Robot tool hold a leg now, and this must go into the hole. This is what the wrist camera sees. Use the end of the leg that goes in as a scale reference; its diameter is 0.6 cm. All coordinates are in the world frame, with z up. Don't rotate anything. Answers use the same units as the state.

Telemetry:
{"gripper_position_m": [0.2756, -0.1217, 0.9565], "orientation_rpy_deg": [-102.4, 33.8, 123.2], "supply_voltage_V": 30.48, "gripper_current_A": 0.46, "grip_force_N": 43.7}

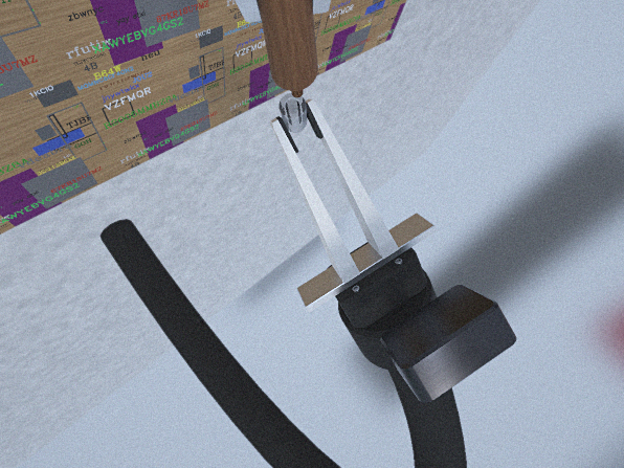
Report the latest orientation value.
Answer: [-102.4, 33.8, 123.2]
